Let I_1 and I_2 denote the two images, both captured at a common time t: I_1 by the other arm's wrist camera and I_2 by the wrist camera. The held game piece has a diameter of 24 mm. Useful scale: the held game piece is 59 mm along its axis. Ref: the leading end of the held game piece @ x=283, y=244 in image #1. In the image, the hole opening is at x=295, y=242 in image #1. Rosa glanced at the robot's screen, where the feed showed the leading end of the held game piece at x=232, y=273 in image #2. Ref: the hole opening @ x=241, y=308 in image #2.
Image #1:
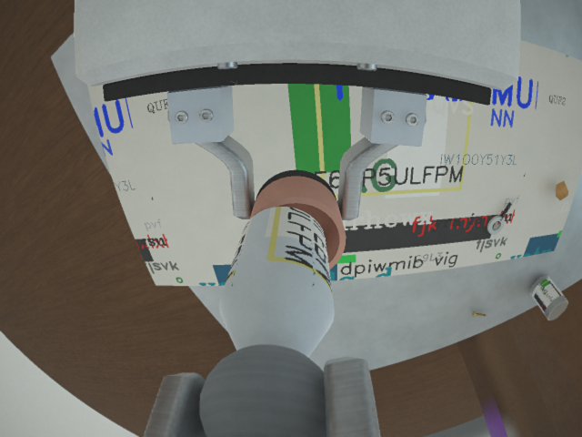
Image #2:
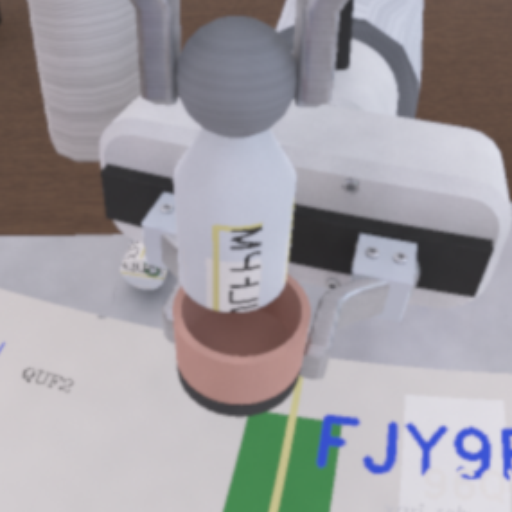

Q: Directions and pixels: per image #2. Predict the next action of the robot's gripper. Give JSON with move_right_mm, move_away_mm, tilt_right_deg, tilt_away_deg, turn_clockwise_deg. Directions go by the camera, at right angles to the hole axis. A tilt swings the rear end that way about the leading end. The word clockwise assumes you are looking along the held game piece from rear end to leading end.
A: {"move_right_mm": 2.3, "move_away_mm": -4.7, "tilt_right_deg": 0, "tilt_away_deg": -1, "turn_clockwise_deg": 0}
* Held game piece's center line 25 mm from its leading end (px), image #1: x=276, y=308
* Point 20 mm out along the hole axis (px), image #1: x=295, y=287
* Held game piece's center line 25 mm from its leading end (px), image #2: x=234, y=183
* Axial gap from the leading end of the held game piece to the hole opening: 6.3 mm
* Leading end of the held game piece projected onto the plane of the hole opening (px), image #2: x=232, y=292
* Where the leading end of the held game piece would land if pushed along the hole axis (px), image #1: x=284, y=232
